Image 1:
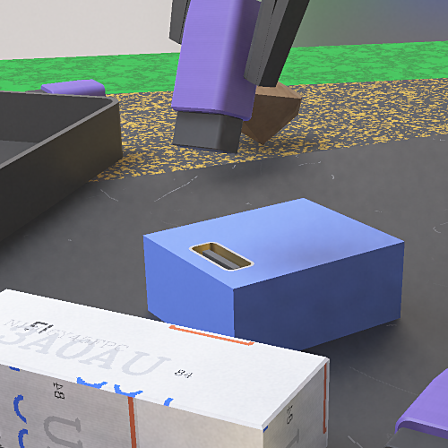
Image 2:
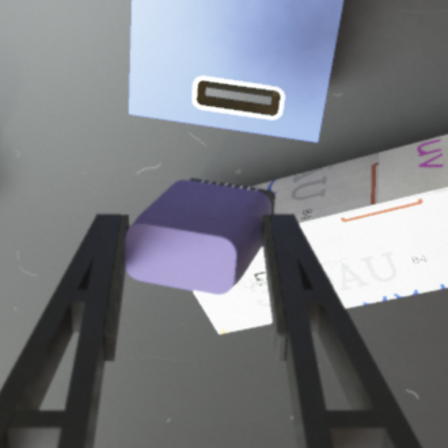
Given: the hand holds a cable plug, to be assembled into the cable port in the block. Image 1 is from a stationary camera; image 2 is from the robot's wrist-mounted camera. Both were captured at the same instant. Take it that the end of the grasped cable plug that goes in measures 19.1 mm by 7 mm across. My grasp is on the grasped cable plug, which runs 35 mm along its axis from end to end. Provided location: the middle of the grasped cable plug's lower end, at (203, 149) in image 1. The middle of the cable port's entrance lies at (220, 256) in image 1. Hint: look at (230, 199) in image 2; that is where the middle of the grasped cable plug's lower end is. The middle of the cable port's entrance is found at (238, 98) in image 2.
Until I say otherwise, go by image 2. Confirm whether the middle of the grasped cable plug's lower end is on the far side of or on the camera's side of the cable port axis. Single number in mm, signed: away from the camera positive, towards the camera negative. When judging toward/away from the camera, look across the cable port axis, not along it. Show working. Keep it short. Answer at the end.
Image 2: leading end at (230, 199), cable port at (238, 98)
Image 1: leading end at (203, 149), cable port at (220, 256)
Let g be the gap along the axis, d the offset away from image 2's camera, and s the offset to the right in image 2
s ≈ 3.1 mm
In image 2 it looks 21.0 mm out along the axis: 0.56 g + 0.83 d - 0.01 s = 21.0
In image 1 it looks 25.7 mm out along the axis: 0.93 g - 0.17 d - 0.33 s = 25.7
Solving: g = 29.7 mm, d = 5.3 mm
=> 5.3
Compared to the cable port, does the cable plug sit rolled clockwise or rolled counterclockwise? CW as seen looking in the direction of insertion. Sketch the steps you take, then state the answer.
Across its leading end, its midline runs from (186, 192) to (274, 206)
Matched to the cable port, that would run from (186, 188) to (274, 210)
So it's rolled about 5° counterclockwise
=> counterclockwise
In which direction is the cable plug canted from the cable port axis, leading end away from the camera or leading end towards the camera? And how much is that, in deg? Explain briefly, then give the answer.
Leading end at (230, 199)
30 mm back along its center line: (187, 249)
If it were straight, that would be at (208, 302)
The difference has a component of 38.4 px towards the camera
At about 3.93 px/mm, that's 38.4 / 3.93 = 9.8 mm
Its tail end leans asin(9.8 / 30) = 19° that way, so its leading end points away from the camera
=> 19° away
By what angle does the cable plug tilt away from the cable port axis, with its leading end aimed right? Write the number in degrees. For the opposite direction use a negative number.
11
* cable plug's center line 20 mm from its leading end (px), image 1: (218, 65)
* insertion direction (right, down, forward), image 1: [0.01, 0.89, 0.45]
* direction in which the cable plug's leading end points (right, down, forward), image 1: [-0.18, 0.98, 0.13]
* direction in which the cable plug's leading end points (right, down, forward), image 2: [0.29, -0.25, 0.92]
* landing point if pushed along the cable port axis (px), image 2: (246, 119)
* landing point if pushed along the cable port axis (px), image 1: (207, 263)
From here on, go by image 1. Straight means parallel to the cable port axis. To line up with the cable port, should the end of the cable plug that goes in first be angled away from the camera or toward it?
away
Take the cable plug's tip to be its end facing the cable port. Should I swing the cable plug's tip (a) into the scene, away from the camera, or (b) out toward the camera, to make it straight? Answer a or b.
a
